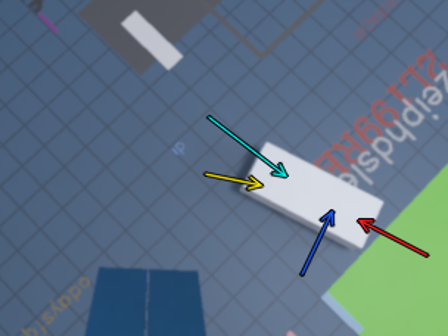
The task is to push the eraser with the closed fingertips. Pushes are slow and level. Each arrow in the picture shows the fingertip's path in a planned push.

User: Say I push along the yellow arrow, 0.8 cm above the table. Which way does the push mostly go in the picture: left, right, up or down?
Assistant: right

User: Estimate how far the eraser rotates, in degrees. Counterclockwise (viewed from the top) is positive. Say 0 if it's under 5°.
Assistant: 0
